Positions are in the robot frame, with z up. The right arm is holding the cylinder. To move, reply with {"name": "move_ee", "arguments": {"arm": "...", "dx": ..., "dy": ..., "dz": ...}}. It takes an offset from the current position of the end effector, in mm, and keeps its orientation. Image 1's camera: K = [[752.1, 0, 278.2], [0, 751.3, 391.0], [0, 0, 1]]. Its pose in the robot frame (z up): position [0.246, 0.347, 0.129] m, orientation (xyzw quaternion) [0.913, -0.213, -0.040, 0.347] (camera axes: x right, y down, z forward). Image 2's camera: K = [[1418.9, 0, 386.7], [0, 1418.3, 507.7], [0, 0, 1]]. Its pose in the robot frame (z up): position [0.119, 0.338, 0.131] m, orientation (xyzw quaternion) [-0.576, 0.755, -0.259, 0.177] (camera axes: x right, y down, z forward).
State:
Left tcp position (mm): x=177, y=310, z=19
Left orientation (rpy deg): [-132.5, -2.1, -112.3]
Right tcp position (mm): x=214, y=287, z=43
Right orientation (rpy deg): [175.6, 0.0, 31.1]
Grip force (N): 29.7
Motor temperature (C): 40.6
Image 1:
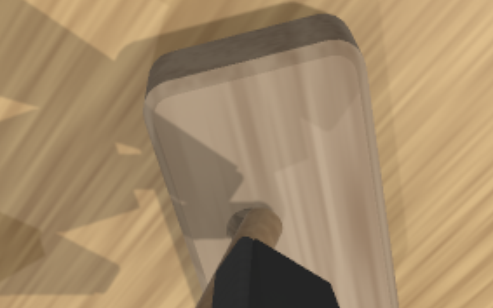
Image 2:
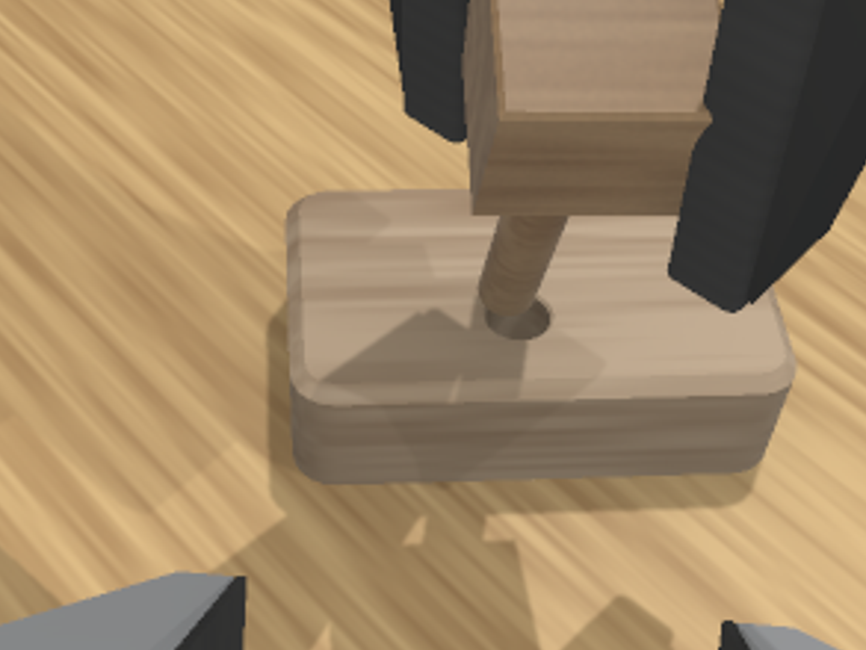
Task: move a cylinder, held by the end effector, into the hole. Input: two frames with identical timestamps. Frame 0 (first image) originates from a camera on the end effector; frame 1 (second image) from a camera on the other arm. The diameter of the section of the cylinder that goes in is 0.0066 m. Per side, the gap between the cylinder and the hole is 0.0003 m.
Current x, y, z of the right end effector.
x=214, y=287, z=43

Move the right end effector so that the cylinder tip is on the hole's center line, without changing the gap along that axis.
{"name": "move_ee", "arguments": {"arm": "right", "dx": -3, "dy": -1, "dz": 0}}
